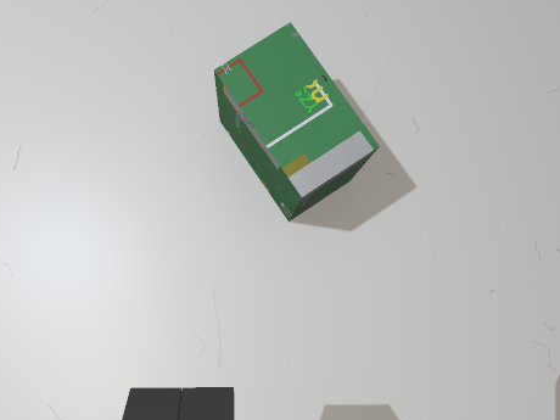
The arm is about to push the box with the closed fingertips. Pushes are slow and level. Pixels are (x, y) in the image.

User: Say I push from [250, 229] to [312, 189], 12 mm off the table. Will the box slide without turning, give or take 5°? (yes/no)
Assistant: no
